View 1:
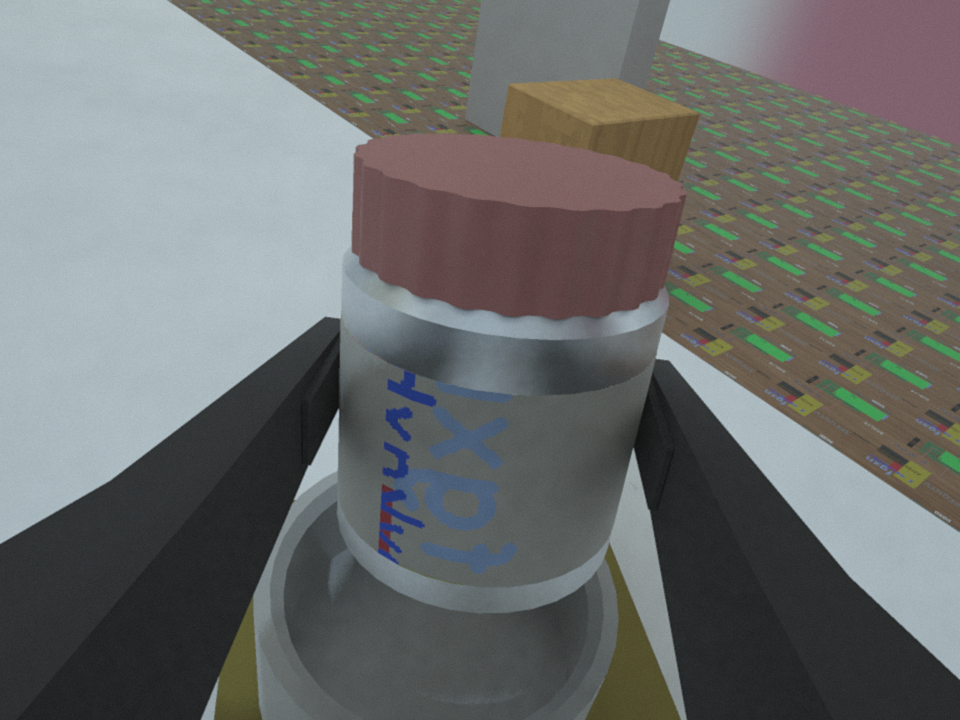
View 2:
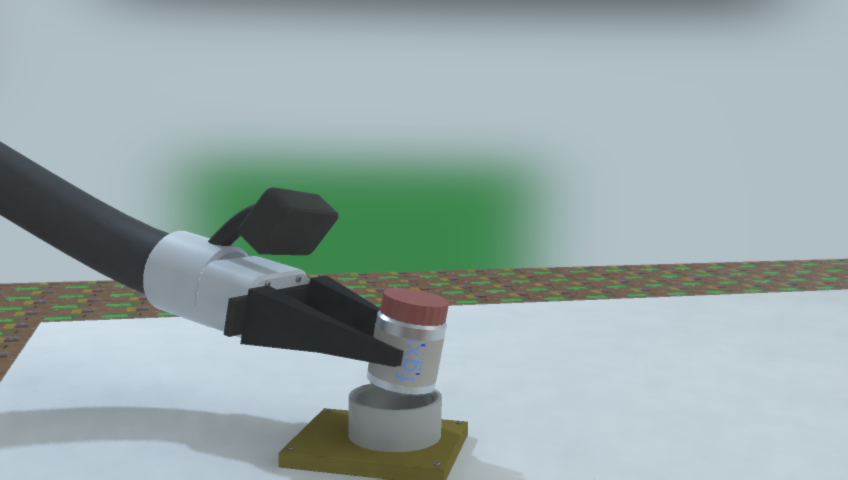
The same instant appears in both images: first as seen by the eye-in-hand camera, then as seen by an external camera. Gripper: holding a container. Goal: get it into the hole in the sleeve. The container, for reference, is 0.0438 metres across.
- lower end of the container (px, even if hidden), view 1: (473, 517)
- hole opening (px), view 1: (441, 576)
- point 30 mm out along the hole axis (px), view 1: (467, 443)
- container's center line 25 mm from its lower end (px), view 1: (491, 384)
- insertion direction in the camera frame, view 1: [-0.15, 0.80, 0.58]
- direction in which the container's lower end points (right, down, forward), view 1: [-0.11, 0.89, 0.45]
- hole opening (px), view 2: (395, 395)
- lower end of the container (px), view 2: (400, 384)
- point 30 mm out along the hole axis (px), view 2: (396, 349)
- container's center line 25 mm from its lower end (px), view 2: (407, 346)
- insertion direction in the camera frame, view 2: [-0.02, 0.99, 0.14]
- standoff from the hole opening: 9.3 mm
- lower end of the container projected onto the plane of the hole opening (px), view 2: (400, 398)
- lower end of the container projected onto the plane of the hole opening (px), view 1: (465, 553)

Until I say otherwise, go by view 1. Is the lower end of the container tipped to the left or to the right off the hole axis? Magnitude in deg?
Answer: right, 4°

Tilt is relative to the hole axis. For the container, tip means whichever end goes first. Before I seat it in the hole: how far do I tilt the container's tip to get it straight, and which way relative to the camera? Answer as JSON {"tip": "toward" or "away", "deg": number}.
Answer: {"tip": "away", "deg": 8}

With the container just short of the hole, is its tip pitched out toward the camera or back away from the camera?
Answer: Out toward the camera

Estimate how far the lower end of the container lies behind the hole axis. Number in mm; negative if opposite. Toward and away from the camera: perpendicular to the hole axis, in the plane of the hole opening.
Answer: 5.5

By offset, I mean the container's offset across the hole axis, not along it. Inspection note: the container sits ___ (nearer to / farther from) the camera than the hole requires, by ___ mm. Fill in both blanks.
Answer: Farther from, 5.5 mm

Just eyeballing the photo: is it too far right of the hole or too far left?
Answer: It's too far right.
